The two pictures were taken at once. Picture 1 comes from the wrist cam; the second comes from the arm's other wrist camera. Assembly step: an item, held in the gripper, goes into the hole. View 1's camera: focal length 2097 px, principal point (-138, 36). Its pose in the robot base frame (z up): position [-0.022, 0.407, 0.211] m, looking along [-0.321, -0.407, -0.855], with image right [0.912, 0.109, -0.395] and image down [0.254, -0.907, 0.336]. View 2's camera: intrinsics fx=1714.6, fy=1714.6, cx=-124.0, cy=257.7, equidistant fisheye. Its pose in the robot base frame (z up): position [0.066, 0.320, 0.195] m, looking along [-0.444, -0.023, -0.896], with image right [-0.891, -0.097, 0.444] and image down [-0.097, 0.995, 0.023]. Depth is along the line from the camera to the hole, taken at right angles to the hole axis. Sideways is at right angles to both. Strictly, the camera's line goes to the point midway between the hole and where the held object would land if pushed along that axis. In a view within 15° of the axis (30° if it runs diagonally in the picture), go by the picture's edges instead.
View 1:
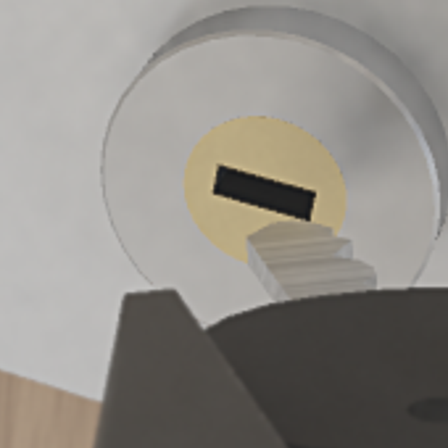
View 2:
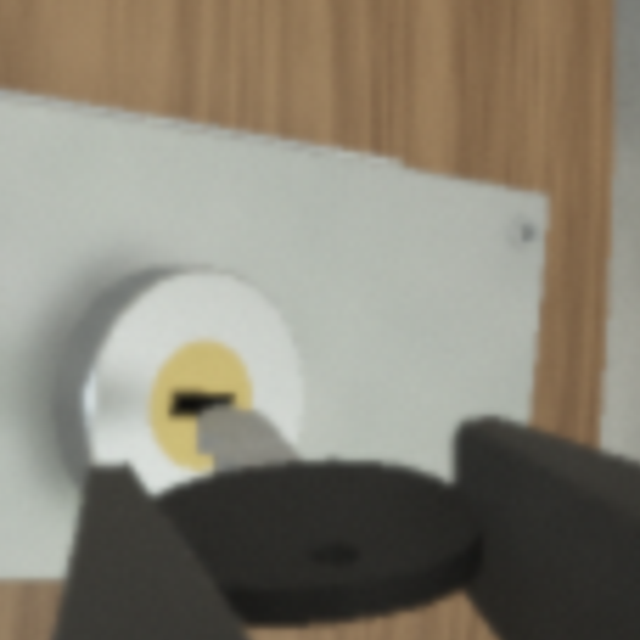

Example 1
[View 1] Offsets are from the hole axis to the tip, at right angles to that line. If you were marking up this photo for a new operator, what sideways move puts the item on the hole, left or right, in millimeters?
Left, 3 mm

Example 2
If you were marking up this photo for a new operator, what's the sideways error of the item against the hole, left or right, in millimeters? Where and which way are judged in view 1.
Right, 3 mm

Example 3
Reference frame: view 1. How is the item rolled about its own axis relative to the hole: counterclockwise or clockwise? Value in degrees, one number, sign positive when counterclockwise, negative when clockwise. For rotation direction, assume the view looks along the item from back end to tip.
+14

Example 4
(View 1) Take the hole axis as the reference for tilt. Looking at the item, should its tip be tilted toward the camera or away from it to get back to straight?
toward

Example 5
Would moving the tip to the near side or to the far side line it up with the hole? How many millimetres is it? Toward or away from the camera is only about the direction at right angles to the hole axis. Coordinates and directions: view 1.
2 mm to the far side

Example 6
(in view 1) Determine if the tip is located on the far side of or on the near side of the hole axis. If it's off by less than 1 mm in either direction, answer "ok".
near side

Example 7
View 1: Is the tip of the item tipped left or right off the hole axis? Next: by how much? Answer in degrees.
19° left

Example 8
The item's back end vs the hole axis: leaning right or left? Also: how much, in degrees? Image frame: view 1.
19° right
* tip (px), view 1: (287, 234)
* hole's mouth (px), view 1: (263, 192)
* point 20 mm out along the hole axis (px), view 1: (202, 298)
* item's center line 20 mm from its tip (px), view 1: (351, 317)
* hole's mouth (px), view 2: (202, 405)
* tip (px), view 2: (218, 418)
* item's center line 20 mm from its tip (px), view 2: (267, 483)
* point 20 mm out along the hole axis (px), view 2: (328, 424)
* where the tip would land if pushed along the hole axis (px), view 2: (173, 411)
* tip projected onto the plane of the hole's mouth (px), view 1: (307, 196)

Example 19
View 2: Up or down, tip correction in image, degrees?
Down 14°

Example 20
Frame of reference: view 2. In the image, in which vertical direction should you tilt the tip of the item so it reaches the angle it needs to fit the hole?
Down
